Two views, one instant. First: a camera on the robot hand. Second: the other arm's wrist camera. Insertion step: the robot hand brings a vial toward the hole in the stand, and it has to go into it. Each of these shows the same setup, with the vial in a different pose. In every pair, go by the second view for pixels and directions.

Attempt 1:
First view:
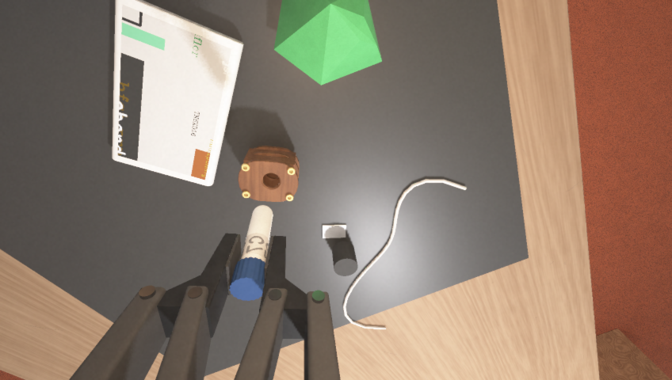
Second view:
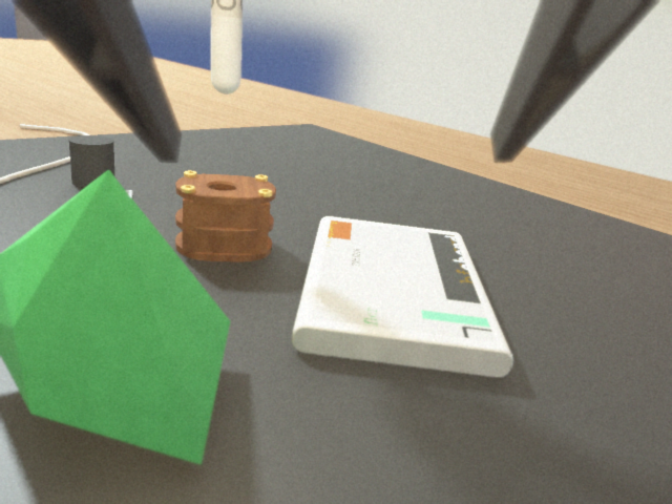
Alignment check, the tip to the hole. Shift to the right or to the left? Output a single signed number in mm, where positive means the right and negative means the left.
0.2
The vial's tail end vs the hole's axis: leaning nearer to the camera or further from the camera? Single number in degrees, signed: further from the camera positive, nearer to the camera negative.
1
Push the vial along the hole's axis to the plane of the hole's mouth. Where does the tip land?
(222, 186)
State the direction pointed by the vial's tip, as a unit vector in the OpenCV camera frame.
[-0.09, 0.92, 0.37]

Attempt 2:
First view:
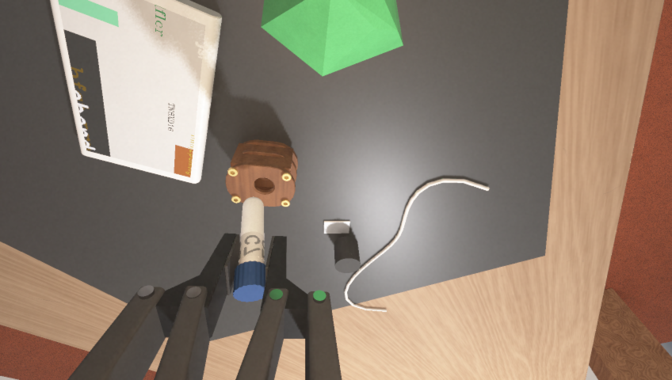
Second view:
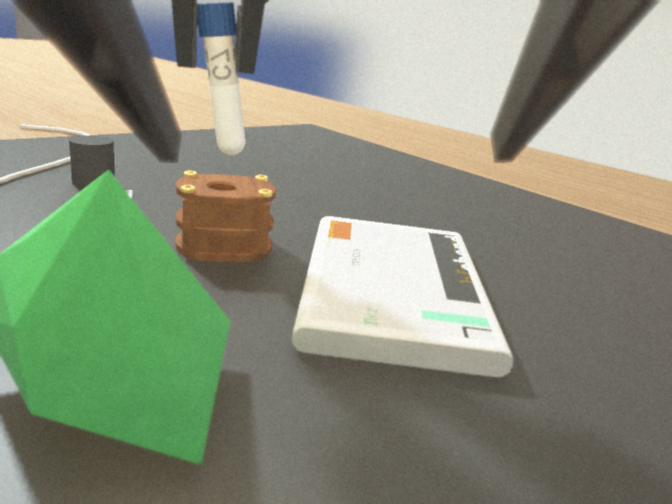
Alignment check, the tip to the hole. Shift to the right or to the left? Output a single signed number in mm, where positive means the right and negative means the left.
-3.5
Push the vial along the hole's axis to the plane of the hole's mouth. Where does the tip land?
(231, 186)
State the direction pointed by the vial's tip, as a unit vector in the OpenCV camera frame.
[0.04, 0.91, 0.41]

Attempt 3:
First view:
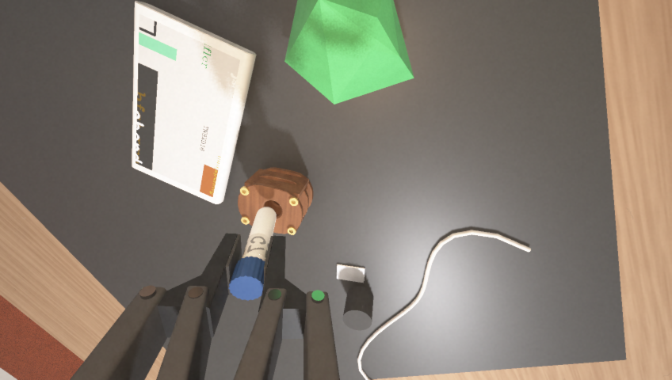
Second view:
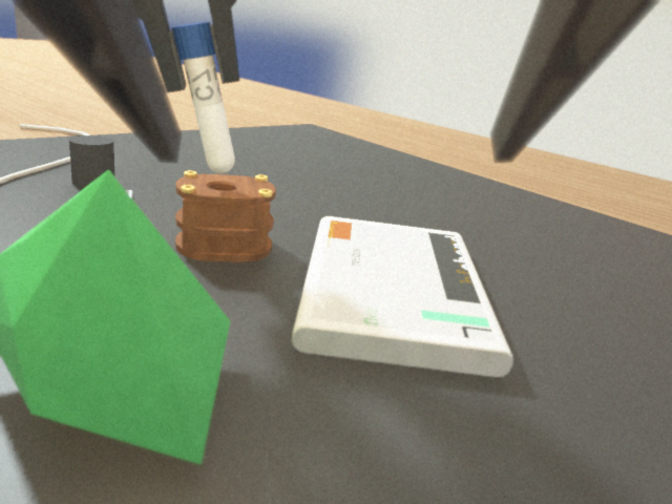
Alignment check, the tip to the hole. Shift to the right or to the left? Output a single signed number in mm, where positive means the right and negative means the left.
-0.1
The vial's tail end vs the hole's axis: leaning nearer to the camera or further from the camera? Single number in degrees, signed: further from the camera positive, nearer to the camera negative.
0
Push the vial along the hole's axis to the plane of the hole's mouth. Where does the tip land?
(222, 187)
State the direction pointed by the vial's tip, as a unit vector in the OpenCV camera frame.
[0.13, 0.90, 0.42]

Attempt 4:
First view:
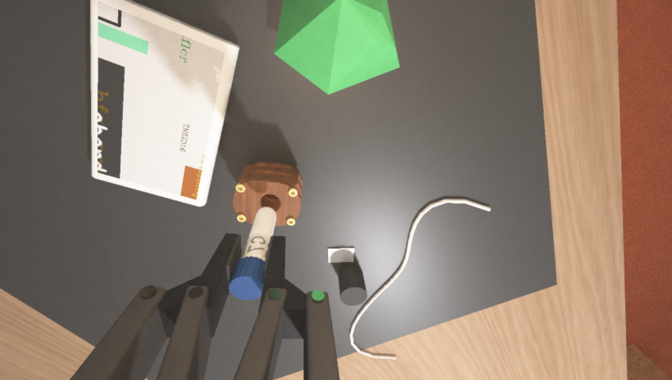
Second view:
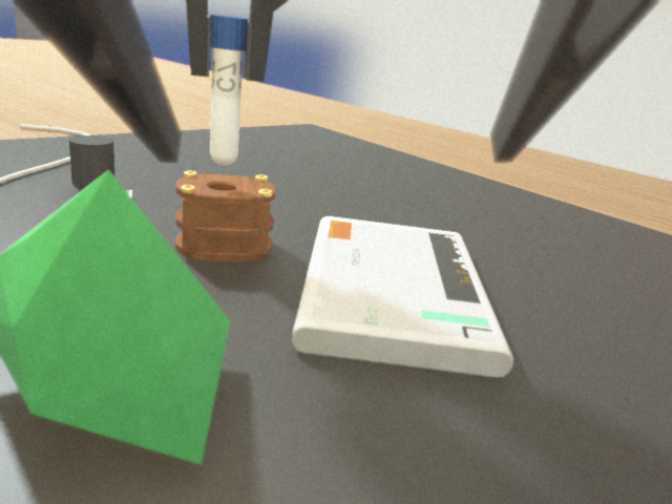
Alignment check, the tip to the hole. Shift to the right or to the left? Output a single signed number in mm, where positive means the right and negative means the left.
0.0
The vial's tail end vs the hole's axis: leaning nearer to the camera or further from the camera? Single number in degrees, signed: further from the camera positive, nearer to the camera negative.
0
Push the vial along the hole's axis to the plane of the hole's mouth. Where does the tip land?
(222, 185)
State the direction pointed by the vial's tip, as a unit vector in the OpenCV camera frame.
[-0.11, 0.92, 0.38]

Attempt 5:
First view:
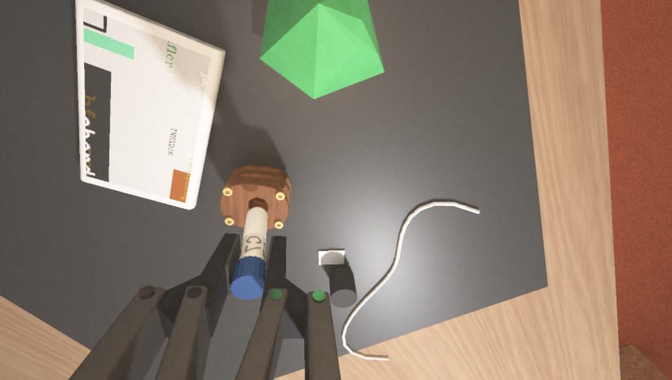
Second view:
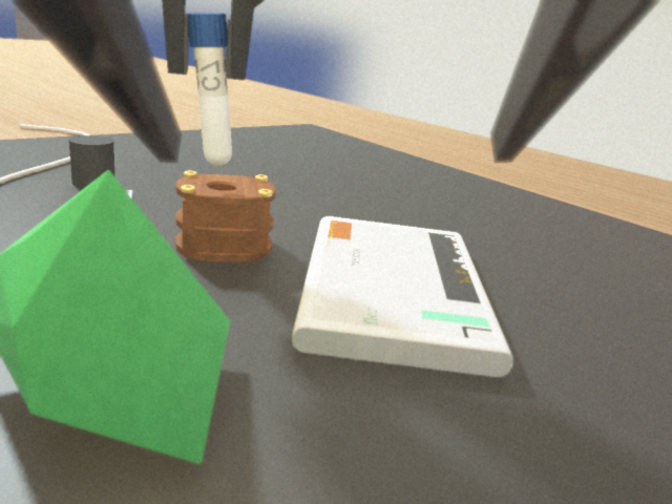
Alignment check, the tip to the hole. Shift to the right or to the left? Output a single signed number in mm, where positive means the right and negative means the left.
1.8
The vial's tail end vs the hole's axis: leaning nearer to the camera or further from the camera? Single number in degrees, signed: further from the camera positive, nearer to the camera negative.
-1
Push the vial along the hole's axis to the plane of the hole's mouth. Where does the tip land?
(218, 187)
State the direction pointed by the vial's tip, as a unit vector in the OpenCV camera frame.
[0.00, 0.91, 0.42]
